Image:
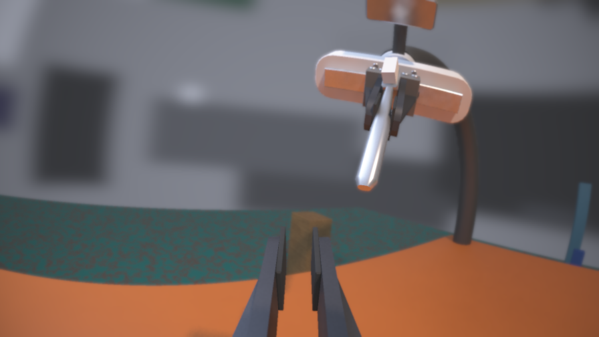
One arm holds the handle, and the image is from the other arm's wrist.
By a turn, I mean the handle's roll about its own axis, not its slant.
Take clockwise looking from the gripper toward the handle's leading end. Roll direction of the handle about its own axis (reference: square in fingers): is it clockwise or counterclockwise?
clockwise

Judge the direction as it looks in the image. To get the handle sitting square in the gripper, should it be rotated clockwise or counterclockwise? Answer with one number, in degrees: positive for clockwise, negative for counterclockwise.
12.8

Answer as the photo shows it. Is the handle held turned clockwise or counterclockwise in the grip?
counterclockwise
